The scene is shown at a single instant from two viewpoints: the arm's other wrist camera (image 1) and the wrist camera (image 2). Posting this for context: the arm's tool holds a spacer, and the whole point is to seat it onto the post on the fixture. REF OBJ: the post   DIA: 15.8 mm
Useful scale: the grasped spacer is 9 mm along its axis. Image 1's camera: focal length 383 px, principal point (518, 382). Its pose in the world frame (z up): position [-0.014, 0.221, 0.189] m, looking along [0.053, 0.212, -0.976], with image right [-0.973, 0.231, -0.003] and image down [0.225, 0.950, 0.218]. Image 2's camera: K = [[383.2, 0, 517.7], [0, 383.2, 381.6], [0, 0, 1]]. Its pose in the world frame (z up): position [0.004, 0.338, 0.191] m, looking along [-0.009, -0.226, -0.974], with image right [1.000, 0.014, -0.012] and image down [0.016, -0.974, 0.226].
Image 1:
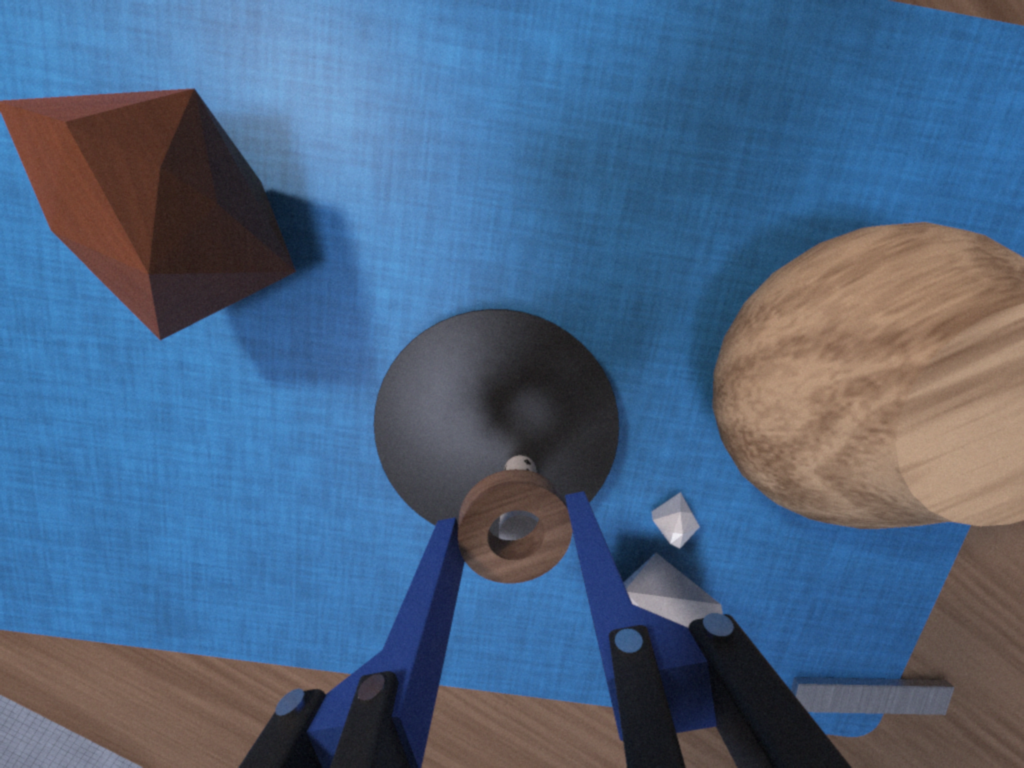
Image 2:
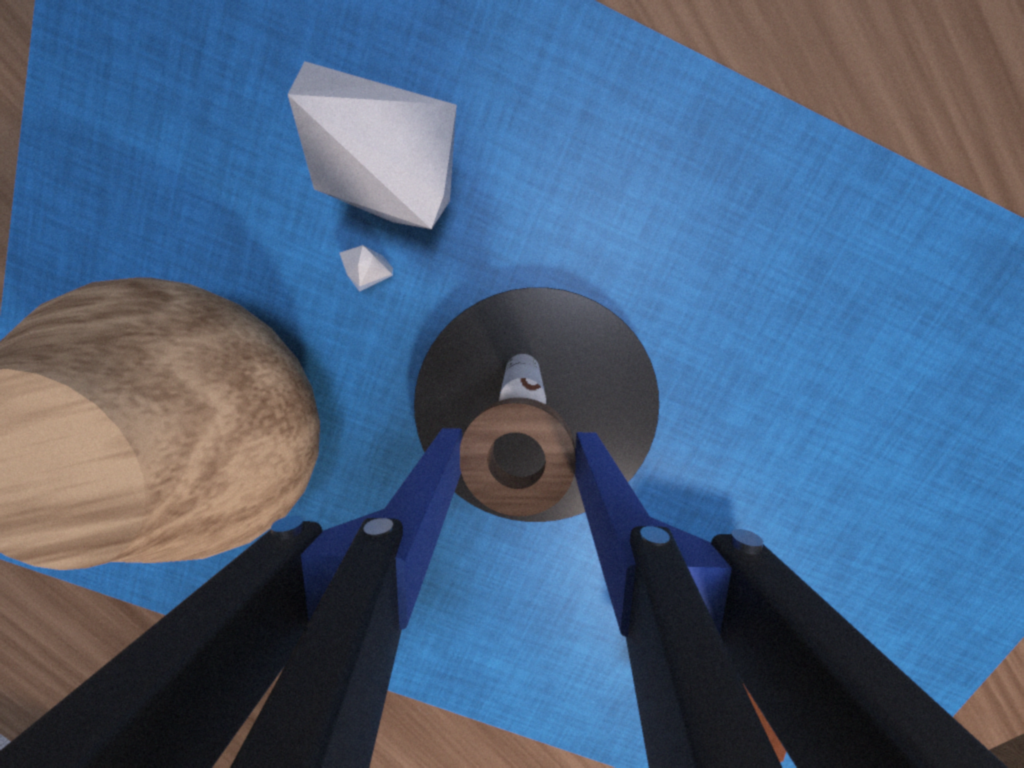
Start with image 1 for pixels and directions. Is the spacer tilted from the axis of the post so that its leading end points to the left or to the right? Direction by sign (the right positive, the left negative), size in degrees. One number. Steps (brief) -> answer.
Leading end at (512, 517)
10 mm back along its center line: (516, 536)
If it were straight, that would be at (512, 535)
The difference has a component of 4.4 px to the right
At about 3.31 px/mm, that's 4.4 / 3.31 = 1.3 mm
Its rear end leans asin(1.3 / 10) = 7° that way, so its leading end points to the left
Answer: -7

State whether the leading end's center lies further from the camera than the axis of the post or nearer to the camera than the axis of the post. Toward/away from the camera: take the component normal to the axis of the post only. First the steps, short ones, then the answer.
Image 1: leading end at (512, 517), post at (520, 534)
Image 2: leading end at (520, 450), post at (522, 400)
Let g be the gap along the axis, d the offset away from image 1's camera, and s the offset to the right in image 1
s ≈ -2.8 mm
In image 1 it looks -5.3 mm out along the axis: 0.56 g + 0.83 d + 0.01 s = -5.3
In image 2 it looks 16.0 mm out along the axis: 0.27 g - 0.93 d - 0.24 s = 16.0
Solving: g = 10.5 mm, d = -13.4 mm
Answer: Nearer

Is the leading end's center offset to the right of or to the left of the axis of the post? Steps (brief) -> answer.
Leading end at (512, 517), post at (520, 534)
Gap along the axis ≈ 10.3 mm
Pushed straight on, it lands at (513, 500)
Its miss has a component of 7.7 px to the left
Scale that way ≈ 2.8 px/mm
Offset = 7.7 / 2.8 = 2.8 mm
Answer: Left
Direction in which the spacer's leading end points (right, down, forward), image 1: [-0.13, -0.26, 0.96]
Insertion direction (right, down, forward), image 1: [0.00, -0.22, 0.98]
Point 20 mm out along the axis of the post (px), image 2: (522, 419)
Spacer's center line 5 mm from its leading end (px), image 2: (518, 455)
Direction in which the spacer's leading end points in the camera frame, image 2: [0.13, -0.15, 0.98]
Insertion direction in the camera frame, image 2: [0.01, -0.23, 0.97]
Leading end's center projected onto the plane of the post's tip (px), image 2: (520, 438)
